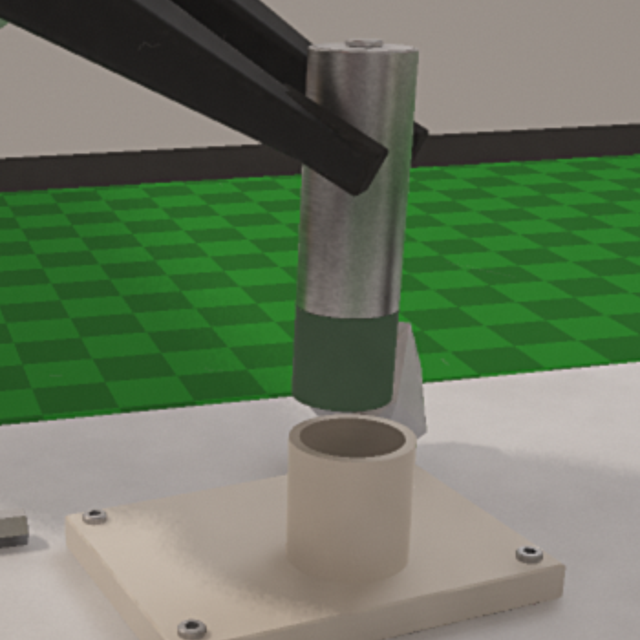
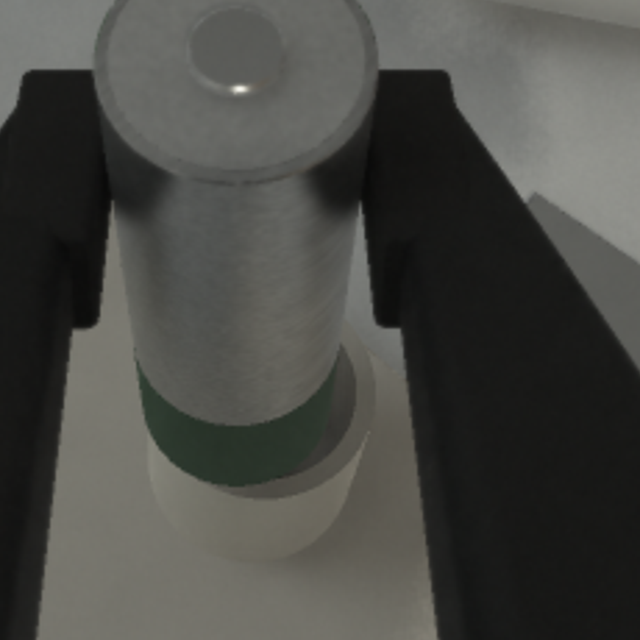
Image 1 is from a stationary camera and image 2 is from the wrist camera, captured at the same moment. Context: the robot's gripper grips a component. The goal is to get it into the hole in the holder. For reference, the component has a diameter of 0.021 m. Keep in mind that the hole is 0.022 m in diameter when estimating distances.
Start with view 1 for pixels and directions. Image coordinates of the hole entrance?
(352,437)
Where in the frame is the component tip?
(341,396)
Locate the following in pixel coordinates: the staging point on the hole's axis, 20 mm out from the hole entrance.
(356,345)
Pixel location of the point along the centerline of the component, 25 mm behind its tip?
(348,279)
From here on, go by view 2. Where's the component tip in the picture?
(236,395)
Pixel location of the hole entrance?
(262,387)
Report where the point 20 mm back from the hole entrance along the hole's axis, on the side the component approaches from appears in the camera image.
(272,320)
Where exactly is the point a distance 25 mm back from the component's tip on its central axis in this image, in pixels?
(236,304)
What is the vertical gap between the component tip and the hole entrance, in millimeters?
7.3
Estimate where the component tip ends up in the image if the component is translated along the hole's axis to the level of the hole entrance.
(234,417)
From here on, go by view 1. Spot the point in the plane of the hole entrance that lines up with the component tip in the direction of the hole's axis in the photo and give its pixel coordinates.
(340,429)
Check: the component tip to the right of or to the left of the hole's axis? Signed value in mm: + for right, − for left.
-2.6
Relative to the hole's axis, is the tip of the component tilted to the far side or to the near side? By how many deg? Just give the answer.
2.1° to the near side
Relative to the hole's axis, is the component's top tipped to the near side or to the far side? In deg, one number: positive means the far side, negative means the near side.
2.1
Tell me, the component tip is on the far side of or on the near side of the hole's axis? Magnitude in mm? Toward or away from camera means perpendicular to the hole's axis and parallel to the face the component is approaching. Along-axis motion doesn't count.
4.2 mm to the far side
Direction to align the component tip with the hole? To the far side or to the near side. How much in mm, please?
4.2 mm to the near side
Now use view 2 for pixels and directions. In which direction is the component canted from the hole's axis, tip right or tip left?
right
